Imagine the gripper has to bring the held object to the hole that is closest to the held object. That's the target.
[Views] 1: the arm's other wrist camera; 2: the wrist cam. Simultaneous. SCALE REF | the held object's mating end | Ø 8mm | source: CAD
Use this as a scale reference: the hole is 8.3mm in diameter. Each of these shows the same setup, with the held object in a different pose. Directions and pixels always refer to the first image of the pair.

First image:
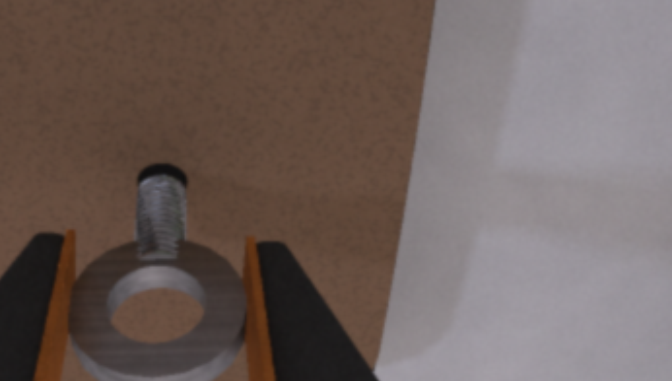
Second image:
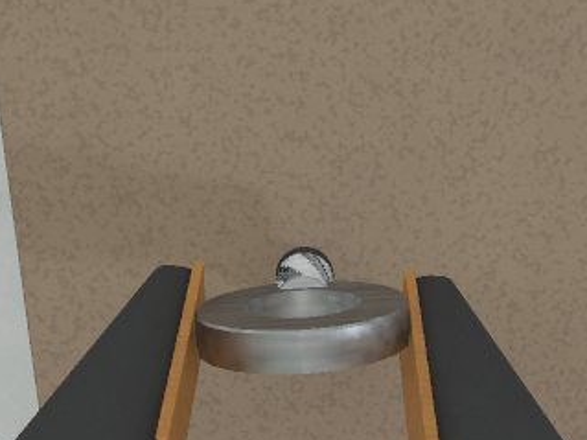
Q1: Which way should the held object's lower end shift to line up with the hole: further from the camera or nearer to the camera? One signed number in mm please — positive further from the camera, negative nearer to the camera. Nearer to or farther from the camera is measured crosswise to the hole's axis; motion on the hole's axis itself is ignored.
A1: 0.0
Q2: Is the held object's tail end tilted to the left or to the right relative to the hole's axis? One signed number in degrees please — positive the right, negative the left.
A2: 0
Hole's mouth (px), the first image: (162, 182)

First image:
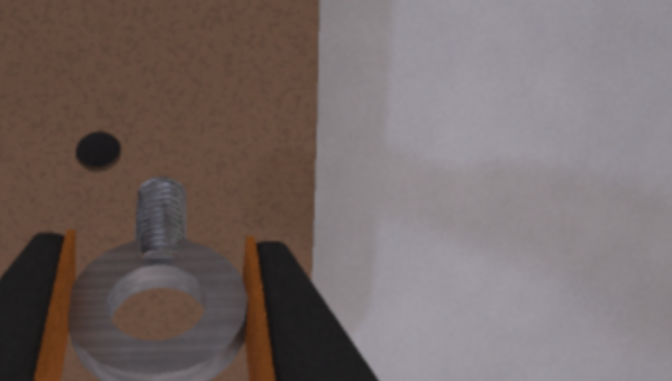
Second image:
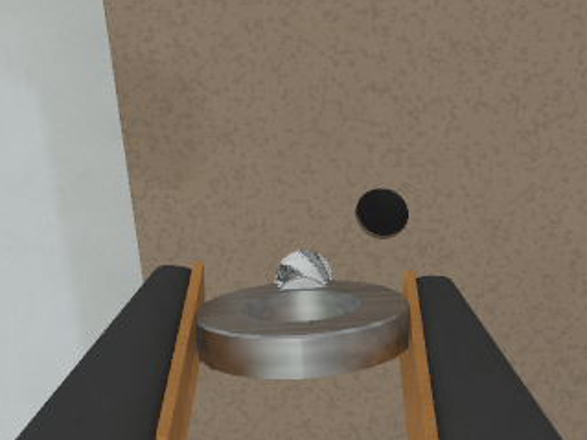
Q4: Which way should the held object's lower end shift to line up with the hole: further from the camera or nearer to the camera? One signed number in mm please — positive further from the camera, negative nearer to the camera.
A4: +1.3
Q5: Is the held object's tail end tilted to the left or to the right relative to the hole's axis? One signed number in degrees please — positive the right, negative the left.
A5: -11
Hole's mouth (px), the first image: (98, 151)

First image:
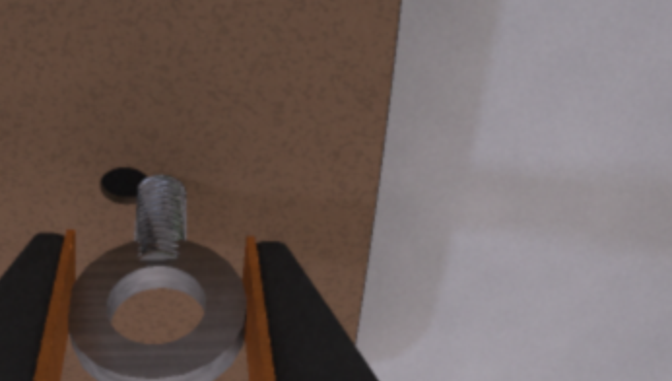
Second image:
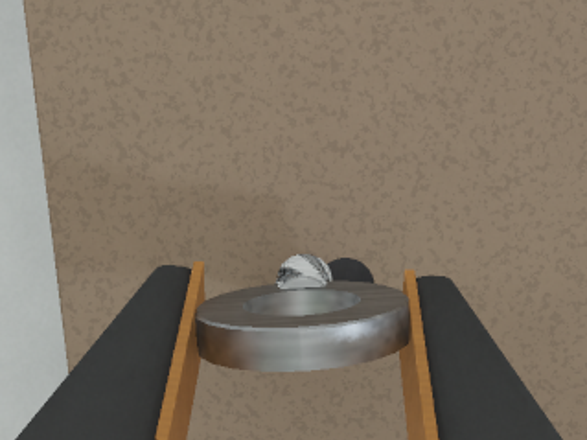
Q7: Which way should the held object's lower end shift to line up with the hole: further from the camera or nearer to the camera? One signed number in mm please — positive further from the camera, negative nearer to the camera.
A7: -0.5
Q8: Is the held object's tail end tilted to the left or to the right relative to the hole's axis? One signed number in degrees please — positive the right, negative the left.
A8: 0
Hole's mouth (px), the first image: (125, 186)

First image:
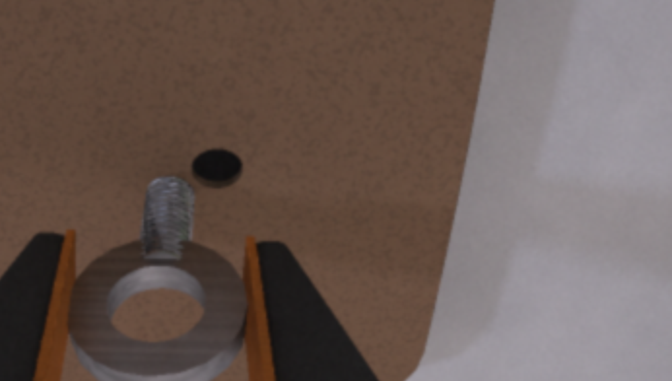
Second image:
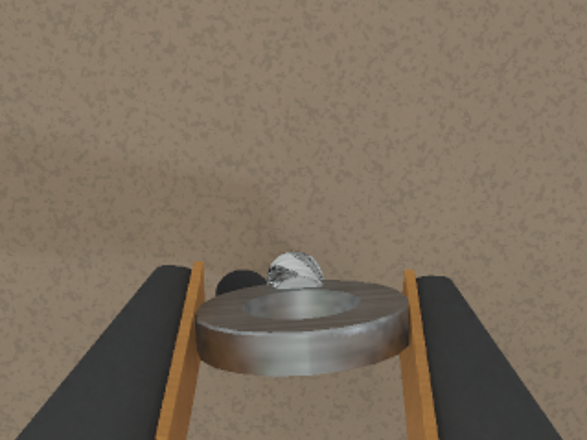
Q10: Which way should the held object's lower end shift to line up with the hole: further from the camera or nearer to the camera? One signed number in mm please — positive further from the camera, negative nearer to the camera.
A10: -3.3
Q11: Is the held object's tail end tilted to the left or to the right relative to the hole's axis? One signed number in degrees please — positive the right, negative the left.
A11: -3
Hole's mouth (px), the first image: (217, 168)
